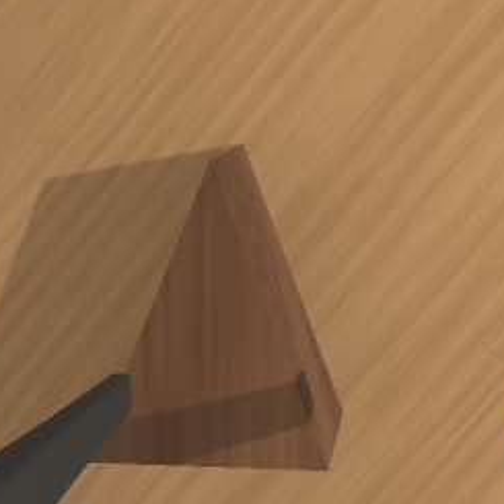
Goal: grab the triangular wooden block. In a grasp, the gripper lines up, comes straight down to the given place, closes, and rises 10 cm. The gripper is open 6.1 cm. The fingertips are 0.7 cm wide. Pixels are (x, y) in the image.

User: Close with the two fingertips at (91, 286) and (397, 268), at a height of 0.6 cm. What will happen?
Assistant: It's held firmly, and lifts cleanly.
